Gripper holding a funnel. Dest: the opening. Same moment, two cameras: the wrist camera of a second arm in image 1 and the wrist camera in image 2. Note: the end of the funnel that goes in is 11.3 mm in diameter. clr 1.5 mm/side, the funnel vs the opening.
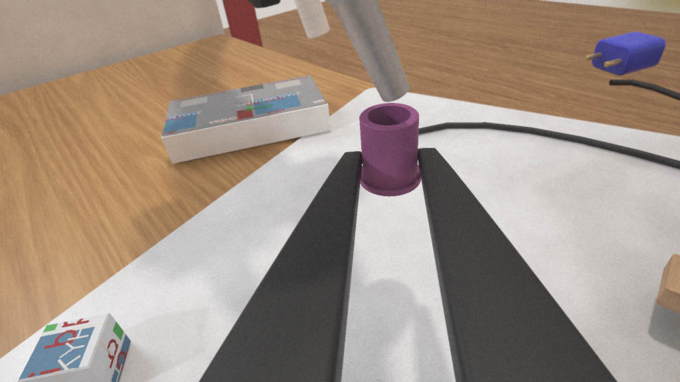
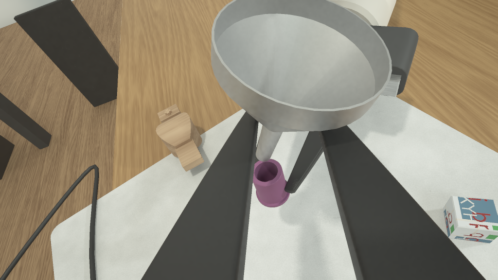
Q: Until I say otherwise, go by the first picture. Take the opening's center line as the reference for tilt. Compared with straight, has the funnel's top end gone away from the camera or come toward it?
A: Toward

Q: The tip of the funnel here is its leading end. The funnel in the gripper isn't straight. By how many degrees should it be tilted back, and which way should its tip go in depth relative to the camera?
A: 5°, tip toward the camera

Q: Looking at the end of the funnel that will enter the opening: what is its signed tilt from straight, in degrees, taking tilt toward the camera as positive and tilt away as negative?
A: -5°

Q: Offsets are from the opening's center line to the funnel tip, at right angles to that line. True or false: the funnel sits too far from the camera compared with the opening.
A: False

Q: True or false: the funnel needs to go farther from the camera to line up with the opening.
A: True

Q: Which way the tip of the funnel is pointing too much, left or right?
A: It points too much to the right.

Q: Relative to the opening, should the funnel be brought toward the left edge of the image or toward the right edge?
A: It should be brought toward the left edge.

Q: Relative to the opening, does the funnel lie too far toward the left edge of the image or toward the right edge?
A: It lies too far toward the right edge.

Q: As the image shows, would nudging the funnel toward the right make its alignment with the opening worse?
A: Yes
